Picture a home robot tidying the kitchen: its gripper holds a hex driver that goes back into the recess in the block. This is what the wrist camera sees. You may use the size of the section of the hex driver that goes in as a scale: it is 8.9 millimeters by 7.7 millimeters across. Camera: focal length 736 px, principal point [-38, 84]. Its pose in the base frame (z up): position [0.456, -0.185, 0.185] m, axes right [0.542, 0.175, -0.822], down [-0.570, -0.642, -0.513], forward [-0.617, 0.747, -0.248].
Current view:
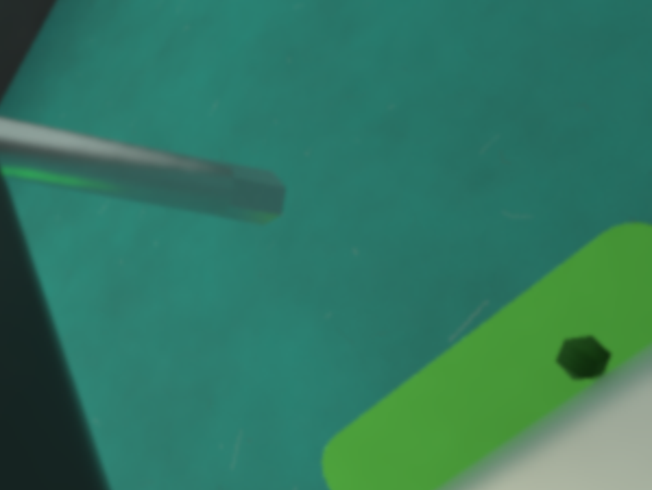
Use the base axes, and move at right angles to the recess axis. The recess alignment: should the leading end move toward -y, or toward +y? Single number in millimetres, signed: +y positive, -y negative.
+2

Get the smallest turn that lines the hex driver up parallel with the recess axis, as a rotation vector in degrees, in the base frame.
[-12, 15, 0]

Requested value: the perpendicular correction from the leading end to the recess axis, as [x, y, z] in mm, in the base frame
[7.0, 2.4, 0.0]

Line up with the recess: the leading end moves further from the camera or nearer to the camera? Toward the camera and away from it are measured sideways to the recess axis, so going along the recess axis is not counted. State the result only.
nearer

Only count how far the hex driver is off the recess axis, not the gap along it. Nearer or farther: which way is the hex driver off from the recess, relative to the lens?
Farther
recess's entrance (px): [582, 357]
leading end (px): [270, 198]
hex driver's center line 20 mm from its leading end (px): [162, 178]
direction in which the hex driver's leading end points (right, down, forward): [0.95, 0.20, 0.23]
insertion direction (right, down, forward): [0.82, 0.51, 0.25]
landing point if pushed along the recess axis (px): [549, 382]
